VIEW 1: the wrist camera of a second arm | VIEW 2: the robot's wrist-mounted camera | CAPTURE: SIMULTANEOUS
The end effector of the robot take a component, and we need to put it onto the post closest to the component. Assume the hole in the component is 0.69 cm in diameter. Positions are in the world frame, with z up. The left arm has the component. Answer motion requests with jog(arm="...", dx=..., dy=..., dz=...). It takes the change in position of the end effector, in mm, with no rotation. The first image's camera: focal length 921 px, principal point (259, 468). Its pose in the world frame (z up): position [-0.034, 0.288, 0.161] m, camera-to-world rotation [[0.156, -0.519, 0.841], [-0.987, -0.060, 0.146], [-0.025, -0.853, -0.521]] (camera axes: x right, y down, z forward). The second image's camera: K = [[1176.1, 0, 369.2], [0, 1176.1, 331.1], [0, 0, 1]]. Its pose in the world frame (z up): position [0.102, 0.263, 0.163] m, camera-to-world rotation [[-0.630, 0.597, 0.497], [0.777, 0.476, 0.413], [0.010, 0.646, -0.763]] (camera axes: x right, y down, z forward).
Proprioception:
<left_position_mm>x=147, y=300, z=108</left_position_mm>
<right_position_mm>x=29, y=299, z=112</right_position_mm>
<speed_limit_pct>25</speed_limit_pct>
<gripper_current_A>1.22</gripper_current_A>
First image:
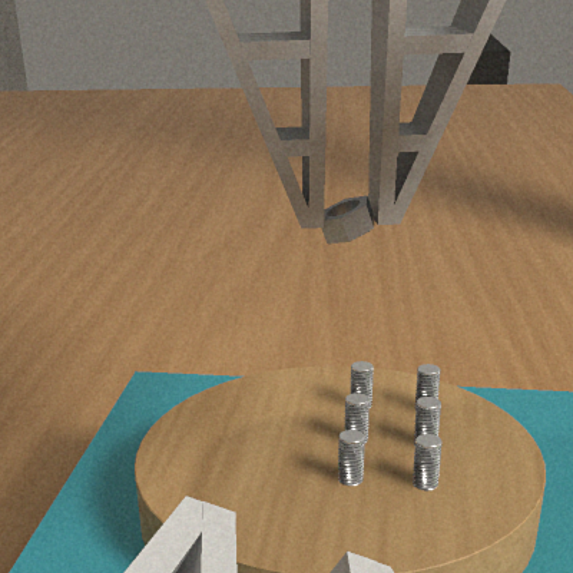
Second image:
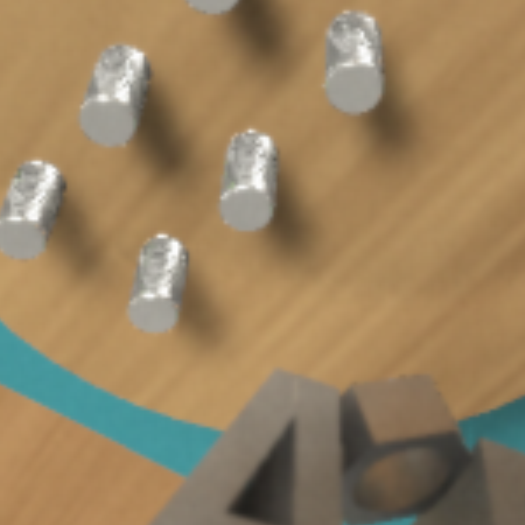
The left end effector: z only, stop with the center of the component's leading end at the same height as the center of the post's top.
jog(arm="left", dx=0, dy=0, dz=-47)
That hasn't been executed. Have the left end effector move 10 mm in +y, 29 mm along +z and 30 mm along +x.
jog(arm="left", dx=30, dy=10, dz=29)
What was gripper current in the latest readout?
1.22 A
